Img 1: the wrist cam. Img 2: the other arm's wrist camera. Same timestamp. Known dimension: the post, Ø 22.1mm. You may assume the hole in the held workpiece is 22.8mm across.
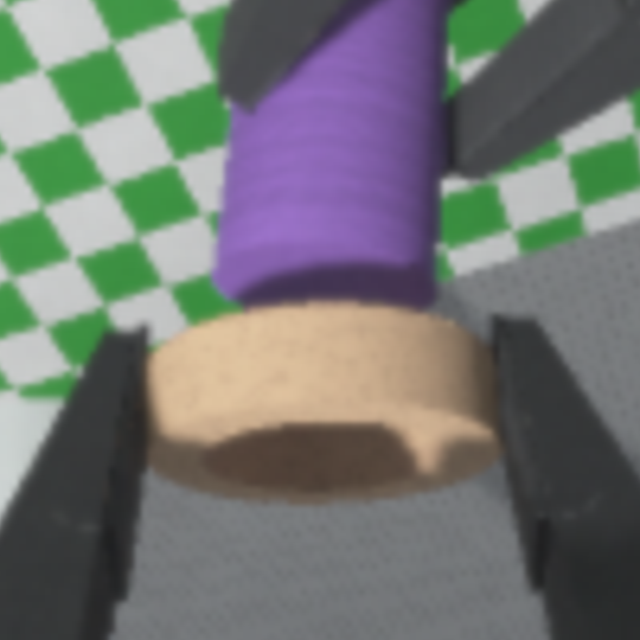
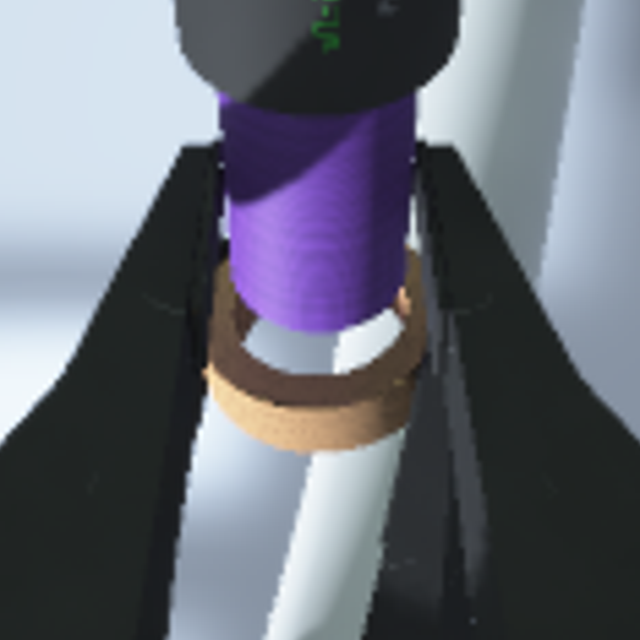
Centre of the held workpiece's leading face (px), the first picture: (320, 368)
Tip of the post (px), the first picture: (324, 287)
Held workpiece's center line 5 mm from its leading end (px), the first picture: (321, 418)
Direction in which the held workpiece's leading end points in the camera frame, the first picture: [-0.01, -0.91, 0.42]
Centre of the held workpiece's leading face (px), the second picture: (319, 306)
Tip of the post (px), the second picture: (318, 262)
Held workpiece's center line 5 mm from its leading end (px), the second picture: (322, 332)
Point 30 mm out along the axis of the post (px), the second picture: (319, 399)
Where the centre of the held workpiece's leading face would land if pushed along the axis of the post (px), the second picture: (319, 264)
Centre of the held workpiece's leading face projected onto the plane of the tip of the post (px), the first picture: (326, 286)
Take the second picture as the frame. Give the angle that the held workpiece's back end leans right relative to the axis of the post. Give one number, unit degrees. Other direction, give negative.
5
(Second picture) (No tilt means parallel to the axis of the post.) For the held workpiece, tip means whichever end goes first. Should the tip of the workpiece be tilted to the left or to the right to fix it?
The tip should be tilted to the right.
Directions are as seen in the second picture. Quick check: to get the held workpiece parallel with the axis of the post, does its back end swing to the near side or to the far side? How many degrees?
Far side, 4°
